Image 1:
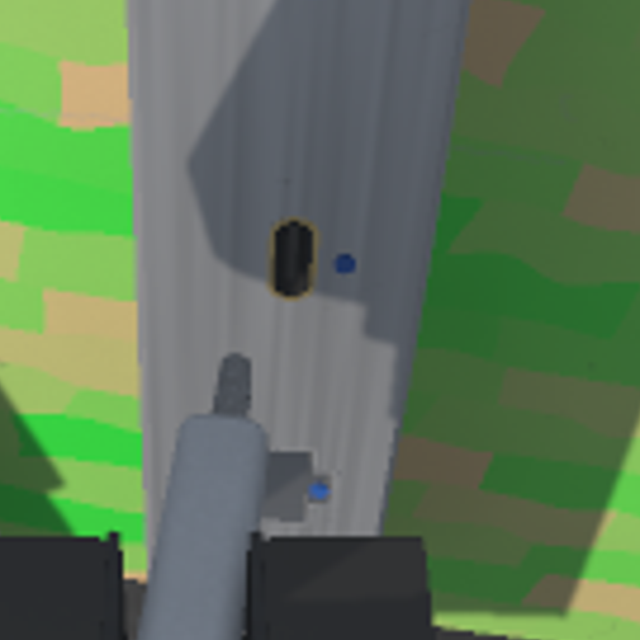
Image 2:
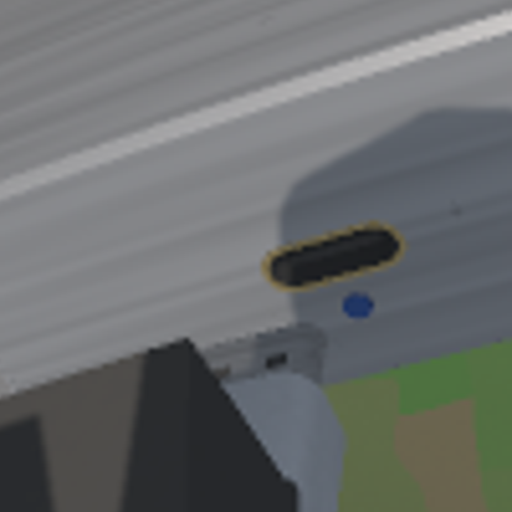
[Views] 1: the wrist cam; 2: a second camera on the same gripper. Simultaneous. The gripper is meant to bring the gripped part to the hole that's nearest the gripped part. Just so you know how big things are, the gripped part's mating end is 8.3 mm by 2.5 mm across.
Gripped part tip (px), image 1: [236, 383]
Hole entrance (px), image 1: [292, 260]
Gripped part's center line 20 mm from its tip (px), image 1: [198, 595]
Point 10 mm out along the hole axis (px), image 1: [290, 347]
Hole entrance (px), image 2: [333, 257]
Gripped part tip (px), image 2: [262, 347]
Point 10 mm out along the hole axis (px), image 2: [332, 362]
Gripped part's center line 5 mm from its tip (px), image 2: [252, 402]
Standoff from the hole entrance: 11.7 mm
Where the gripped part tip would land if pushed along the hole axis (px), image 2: [268, 223]
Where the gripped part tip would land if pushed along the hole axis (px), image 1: [242, 280]
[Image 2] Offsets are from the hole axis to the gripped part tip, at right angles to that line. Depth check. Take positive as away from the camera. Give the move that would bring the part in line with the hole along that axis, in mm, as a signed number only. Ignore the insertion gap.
+2.7
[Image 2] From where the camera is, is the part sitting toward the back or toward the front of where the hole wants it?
front
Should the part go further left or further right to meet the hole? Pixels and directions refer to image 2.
right
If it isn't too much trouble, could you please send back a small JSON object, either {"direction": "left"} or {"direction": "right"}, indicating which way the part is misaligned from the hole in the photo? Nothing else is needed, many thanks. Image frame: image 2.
{"direction": "left"}
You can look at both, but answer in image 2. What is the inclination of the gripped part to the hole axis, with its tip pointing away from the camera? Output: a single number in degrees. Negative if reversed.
4
